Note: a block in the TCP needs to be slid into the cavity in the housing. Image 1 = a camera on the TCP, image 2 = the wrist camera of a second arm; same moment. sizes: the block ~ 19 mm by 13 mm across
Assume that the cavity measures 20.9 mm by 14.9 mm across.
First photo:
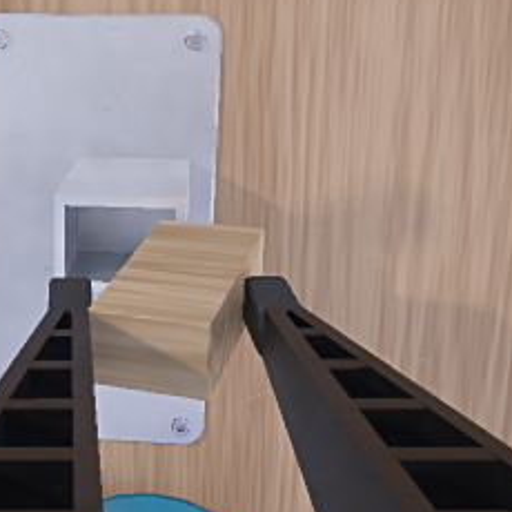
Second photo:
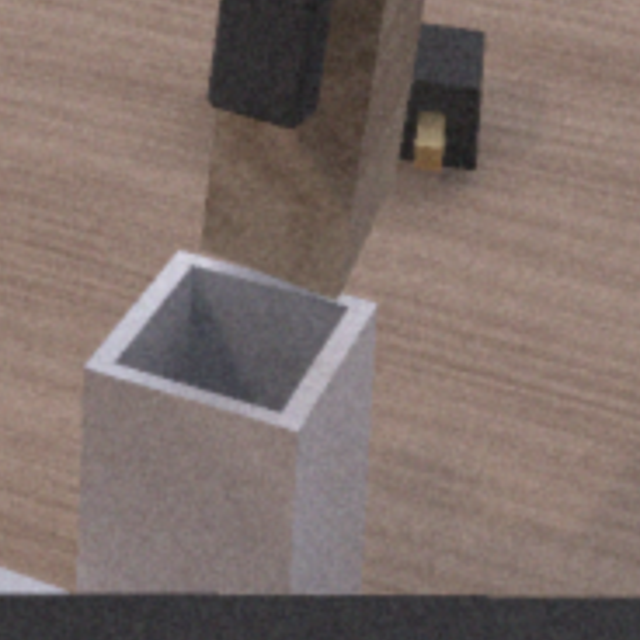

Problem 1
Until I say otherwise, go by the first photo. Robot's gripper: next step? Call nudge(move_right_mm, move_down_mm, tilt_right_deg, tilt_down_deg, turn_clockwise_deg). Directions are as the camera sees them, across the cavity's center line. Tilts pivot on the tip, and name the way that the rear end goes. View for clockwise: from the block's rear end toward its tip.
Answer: nudge(-17.4, -0.5, 14, -8, 0)
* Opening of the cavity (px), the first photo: (119, 245)
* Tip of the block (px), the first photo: (211, 256)
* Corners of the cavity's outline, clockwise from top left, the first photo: (64, 205), (175, 208), (172, 284), (64, 280)
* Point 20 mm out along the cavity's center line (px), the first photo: (110, 273)
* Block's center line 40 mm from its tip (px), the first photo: (149, 353)
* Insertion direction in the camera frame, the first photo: [0.14, -0.28, 0.95]
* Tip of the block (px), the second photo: (298, 215)
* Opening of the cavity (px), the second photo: (234, 334)
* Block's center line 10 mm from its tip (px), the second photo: (310, 133)
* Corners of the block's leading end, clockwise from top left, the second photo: (263, 134), (394, 180), (337, 303), (199, 250)
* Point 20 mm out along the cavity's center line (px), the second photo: (243, 126)
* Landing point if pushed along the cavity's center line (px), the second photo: (296, 256)
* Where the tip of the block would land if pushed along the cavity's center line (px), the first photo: (211, 251)
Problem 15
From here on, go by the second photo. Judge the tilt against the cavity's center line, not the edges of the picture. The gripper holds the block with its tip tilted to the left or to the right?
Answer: The tip is tilted to the left.
